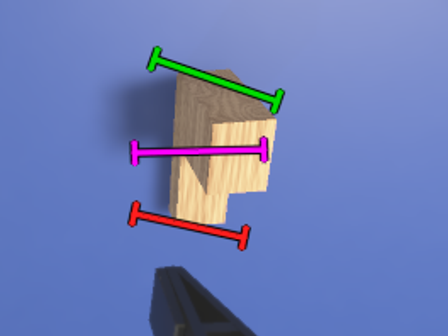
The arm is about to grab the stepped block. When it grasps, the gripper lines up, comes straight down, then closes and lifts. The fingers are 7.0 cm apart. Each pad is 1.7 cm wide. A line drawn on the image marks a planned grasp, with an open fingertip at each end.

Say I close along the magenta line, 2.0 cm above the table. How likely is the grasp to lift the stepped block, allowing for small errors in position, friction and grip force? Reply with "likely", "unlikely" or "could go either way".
likely
